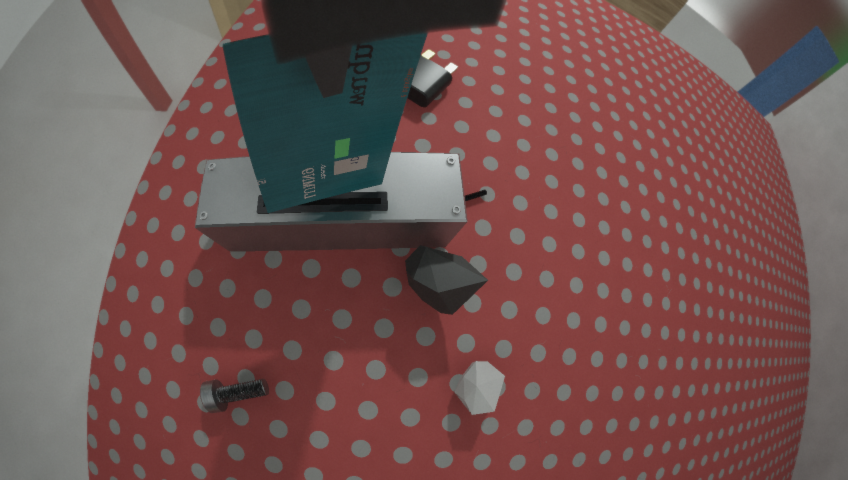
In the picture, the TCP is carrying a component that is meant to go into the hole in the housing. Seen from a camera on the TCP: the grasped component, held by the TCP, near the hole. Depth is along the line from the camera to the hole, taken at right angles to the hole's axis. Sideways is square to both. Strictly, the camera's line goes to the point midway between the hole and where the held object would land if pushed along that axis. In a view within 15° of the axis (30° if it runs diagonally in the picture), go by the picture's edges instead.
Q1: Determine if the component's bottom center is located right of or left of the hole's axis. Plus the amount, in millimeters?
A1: 2.8 mm right
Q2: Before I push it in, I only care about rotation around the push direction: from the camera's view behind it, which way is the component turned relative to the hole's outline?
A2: Counterclockwise
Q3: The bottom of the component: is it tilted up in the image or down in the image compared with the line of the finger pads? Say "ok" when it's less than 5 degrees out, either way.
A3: ok
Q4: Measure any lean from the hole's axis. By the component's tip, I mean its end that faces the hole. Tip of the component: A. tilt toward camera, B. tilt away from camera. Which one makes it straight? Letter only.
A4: B
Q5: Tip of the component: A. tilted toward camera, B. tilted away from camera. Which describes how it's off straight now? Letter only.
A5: A
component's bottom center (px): (325, 197)
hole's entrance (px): (320, 201)
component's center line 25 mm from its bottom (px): (325, 165)
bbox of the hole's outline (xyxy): [263, 197, 381, 206]
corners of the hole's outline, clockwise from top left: (263, 200), (381, 197), (381, 203), (263, 206)
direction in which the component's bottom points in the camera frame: [-0.25, 0.38, 0.89]
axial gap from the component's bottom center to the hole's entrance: 5.1 mm
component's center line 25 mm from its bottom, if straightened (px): (318, 171)
